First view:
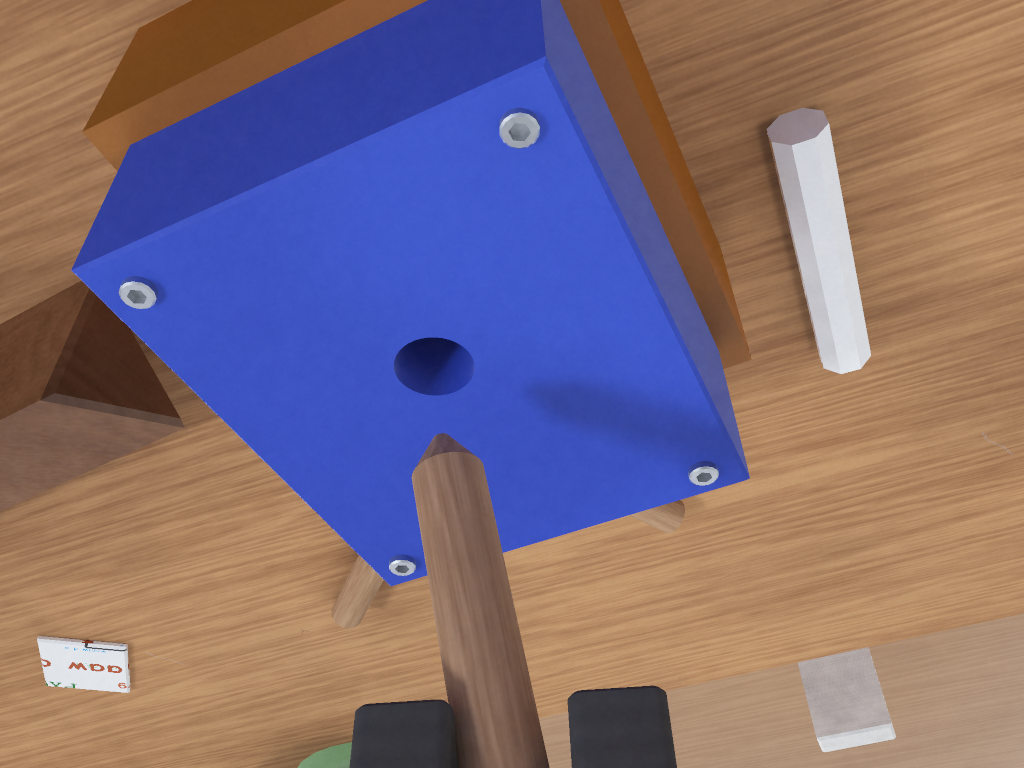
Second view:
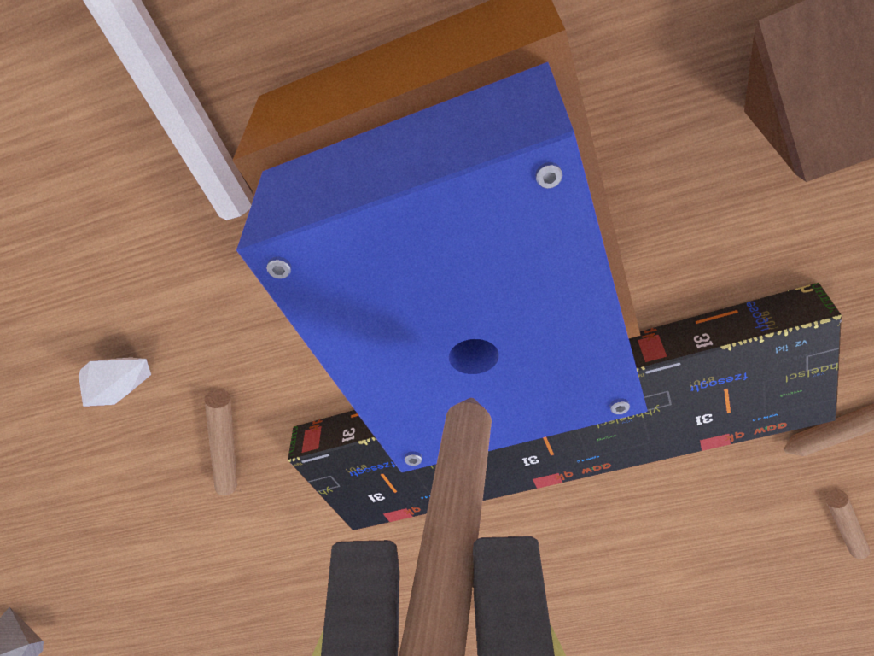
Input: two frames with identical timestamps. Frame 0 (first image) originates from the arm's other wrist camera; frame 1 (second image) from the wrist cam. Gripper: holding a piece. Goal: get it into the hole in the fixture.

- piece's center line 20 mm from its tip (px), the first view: [470, 589]
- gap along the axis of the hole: 0.0120 m
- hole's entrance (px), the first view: [434, 367]
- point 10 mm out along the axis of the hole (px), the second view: [477, 394]
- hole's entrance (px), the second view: [473, 357]
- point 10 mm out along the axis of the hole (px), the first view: [431, 425]
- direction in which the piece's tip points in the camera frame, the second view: [0.15, -0.57, 0.81]
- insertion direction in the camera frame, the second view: [-0.02, -0.68, 0.73]
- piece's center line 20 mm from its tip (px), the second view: [458, 482]
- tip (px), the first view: [441, 437]
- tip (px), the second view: [471, 401]
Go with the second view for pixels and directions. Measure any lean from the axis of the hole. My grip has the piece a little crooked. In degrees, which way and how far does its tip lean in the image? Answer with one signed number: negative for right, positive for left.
-8.9°
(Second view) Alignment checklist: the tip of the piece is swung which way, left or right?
right
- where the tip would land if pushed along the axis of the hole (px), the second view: [467, 356]
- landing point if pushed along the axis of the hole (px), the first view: [444, 367]
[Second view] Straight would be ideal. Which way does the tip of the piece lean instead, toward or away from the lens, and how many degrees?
Away from the lens, 8.5°
